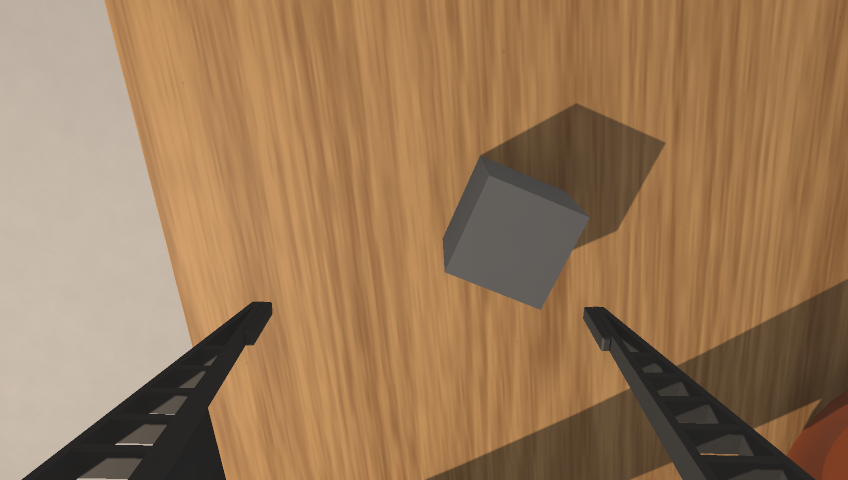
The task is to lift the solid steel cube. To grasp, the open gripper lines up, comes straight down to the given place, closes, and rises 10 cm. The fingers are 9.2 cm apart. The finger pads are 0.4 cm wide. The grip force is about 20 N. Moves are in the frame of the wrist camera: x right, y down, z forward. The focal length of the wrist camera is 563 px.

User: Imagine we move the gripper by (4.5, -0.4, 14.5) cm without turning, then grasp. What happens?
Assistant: It slips out as the fingers close.

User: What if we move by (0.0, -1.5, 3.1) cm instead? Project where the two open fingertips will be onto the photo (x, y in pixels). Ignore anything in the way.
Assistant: (296, 255) and (558, 259)

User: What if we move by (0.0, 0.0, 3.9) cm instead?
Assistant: (301, 295) and (553, 298)

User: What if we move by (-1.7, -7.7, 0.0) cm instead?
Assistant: (214, 47) and (524, 51)
